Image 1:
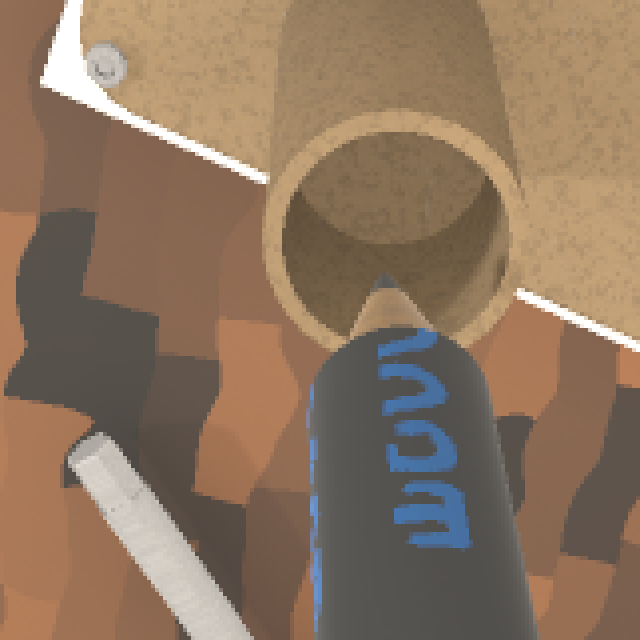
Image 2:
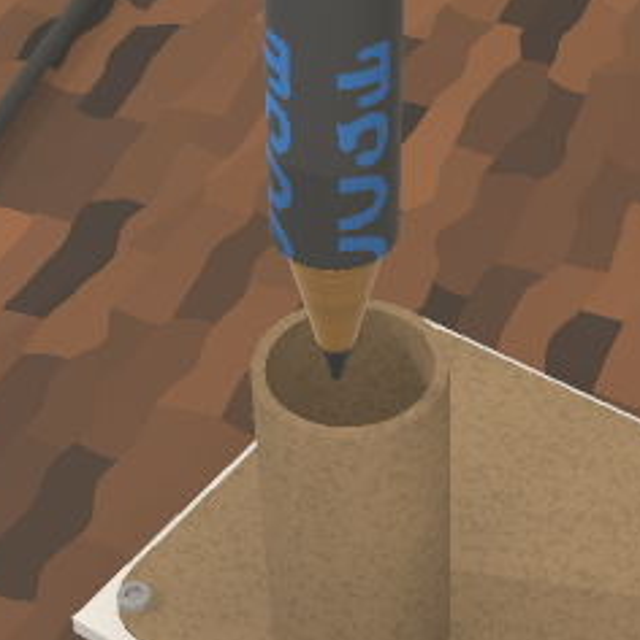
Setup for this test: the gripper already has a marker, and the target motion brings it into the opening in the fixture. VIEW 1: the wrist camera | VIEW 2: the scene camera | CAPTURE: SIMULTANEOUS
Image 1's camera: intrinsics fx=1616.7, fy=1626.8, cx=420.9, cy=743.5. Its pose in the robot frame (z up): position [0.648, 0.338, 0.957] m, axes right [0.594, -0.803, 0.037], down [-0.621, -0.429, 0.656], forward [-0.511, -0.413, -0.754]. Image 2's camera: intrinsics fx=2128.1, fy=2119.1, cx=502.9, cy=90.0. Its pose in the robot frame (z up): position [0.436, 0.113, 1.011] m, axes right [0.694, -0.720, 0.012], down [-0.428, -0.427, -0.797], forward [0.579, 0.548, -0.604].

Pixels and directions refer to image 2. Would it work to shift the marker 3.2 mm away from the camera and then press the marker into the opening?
Yes. It's already straight, so go ahead.
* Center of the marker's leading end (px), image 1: [384, 281]
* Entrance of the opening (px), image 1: [396, 245]
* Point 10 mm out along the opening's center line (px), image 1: [398, 285]
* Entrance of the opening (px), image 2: [350, 365]
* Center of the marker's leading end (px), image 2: [336, 375]
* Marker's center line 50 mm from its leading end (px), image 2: [334, 112]
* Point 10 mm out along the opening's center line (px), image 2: [348, 317]
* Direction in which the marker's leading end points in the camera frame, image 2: [-0.04, 0.80, 0.60]
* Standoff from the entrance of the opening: 1.4 mm
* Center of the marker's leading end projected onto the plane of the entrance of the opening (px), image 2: [336, 381]
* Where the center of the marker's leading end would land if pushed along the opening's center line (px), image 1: [384, 276]
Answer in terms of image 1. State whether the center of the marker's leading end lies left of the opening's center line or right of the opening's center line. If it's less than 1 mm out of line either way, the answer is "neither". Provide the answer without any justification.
Left
